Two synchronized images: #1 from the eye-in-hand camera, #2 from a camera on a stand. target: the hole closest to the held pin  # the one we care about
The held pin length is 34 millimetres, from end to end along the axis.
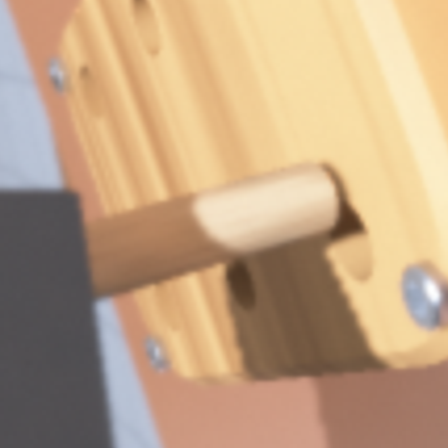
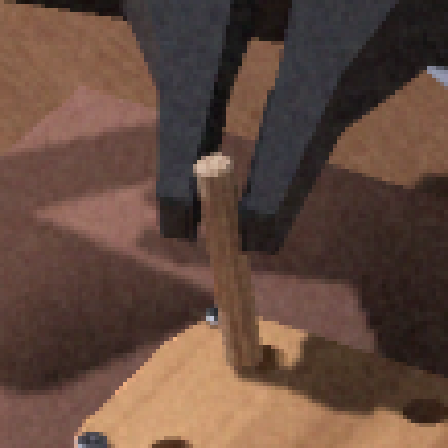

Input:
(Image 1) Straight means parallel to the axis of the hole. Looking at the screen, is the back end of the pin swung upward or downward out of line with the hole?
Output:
upward
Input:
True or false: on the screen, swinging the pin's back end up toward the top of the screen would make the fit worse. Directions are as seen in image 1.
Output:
True
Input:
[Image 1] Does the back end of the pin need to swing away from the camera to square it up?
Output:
Yes
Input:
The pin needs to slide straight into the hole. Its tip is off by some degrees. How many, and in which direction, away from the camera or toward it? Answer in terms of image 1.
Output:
7.2 degrees, away from the camera.
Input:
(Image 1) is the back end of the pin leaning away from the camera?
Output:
no
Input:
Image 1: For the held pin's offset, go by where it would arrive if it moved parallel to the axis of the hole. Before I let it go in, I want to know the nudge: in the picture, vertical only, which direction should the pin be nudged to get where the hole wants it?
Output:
Down
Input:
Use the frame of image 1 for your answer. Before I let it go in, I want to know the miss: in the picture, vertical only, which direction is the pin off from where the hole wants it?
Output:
Up
